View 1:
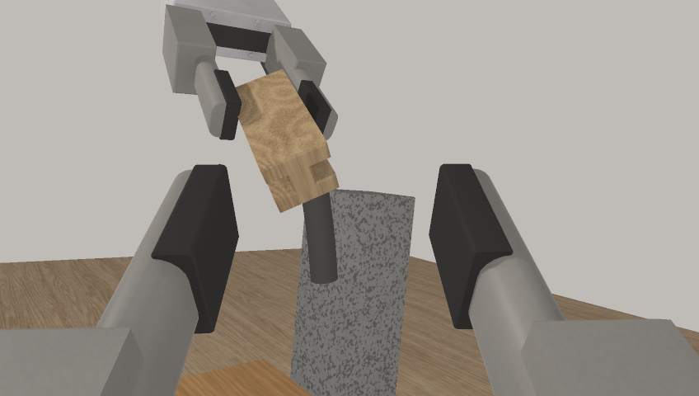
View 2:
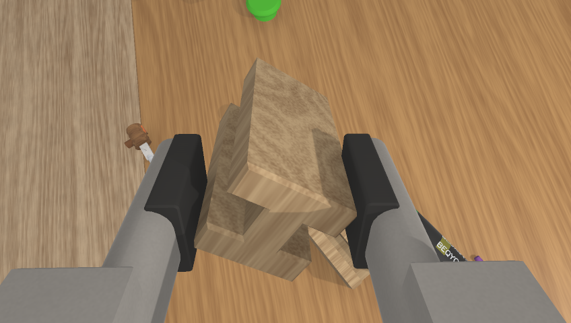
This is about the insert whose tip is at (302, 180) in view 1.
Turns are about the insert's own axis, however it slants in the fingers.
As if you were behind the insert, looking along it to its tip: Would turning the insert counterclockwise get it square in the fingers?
yes
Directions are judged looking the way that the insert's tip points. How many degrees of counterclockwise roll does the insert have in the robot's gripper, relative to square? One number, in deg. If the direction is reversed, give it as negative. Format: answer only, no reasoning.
-30.7
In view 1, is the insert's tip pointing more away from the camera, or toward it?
toward
